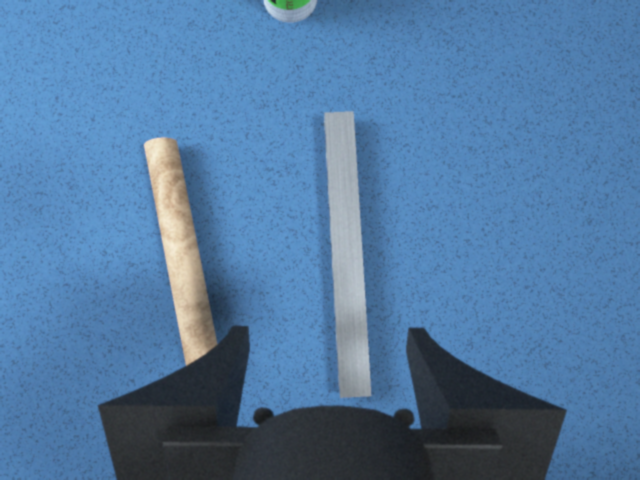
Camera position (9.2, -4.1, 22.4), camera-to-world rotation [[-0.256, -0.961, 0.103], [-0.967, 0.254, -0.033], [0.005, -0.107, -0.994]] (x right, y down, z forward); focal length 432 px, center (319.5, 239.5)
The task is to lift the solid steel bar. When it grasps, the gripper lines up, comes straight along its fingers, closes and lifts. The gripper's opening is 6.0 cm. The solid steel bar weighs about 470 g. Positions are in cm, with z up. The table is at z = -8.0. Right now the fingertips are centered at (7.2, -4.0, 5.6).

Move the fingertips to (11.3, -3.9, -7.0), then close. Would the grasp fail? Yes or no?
Yes

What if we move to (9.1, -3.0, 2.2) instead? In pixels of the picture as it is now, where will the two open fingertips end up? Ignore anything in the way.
(230, 292) and (360, 293)
